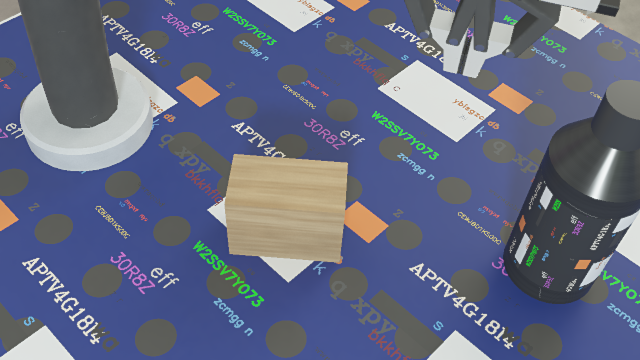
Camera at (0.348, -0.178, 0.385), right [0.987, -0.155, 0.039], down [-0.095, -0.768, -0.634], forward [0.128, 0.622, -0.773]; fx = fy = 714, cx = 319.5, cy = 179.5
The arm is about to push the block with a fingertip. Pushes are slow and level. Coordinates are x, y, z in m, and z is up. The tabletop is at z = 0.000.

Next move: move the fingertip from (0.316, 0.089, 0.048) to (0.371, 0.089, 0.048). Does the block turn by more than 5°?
No.
